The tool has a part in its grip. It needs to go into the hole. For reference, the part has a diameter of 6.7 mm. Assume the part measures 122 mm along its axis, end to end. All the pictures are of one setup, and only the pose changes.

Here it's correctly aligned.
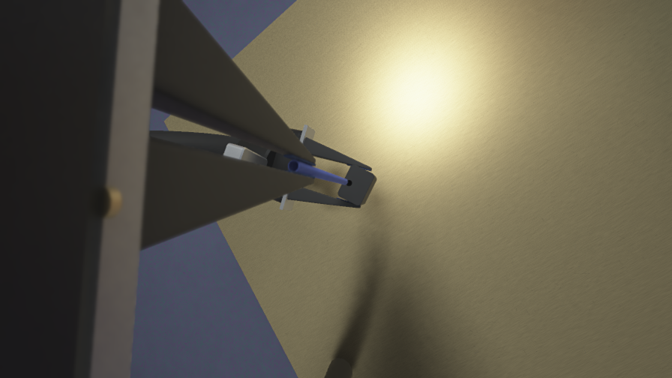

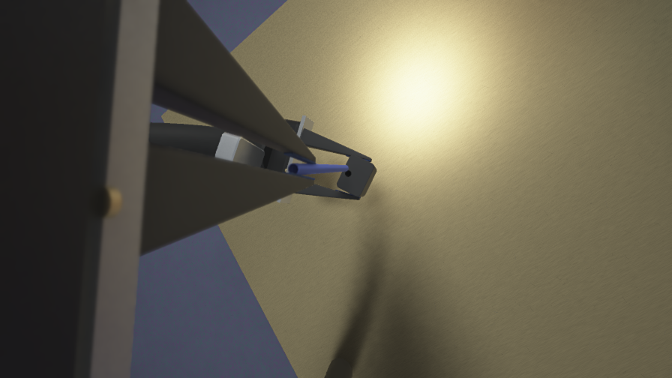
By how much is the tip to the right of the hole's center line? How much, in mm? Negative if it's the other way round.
0.3
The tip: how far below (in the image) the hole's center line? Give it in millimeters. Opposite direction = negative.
-4.1
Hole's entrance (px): [348, 173]
